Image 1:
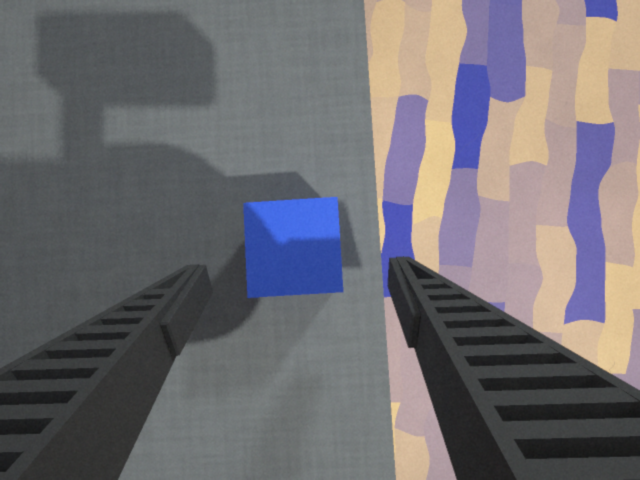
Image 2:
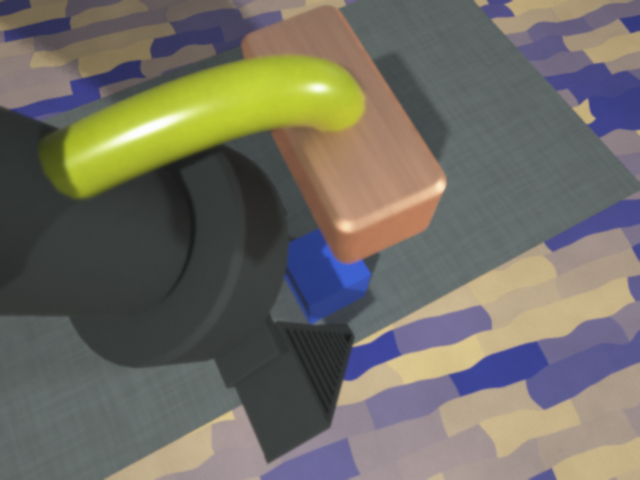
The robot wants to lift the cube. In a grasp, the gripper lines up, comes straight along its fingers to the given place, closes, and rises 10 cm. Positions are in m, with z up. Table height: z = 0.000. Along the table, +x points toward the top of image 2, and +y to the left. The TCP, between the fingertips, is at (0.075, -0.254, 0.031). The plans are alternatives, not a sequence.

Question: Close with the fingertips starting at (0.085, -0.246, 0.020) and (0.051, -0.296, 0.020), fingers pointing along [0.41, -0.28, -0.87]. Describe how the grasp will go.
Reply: A finger hits the cube on the way in.

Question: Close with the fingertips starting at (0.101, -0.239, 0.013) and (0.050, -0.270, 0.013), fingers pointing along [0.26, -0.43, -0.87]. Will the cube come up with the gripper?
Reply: Yes

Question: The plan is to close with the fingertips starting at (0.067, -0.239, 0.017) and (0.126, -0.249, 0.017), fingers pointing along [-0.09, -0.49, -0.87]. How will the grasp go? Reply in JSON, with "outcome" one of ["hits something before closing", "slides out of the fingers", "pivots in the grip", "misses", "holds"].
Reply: {"outcome": "slides out of the fingers"}

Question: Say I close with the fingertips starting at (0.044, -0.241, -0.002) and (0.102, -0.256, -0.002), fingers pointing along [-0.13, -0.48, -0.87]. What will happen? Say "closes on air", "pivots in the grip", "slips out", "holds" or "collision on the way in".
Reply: collision on the way in

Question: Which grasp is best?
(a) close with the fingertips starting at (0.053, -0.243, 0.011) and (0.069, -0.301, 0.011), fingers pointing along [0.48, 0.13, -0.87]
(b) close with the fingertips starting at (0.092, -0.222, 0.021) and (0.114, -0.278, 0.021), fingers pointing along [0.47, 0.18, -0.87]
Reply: (b)

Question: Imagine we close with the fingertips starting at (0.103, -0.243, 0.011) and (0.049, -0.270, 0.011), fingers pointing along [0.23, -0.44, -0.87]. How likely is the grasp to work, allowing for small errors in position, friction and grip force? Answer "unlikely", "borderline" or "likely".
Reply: likely

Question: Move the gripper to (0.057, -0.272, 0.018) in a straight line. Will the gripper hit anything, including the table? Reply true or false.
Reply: true

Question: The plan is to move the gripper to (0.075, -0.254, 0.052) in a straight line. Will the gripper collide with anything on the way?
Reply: No

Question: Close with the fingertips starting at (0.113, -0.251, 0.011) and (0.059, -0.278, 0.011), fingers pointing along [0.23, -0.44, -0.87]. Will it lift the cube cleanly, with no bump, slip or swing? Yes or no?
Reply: Yes

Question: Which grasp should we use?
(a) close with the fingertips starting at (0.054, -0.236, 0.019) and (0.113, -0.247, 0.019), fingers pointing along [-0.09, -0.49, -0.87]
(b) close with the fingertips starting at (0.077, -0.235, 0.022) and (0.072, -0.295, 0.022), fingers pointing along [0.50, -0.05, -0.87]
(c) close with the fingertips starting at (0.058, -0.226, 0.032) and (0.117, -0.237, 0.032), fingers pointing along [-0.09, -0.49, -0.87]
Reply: (b)
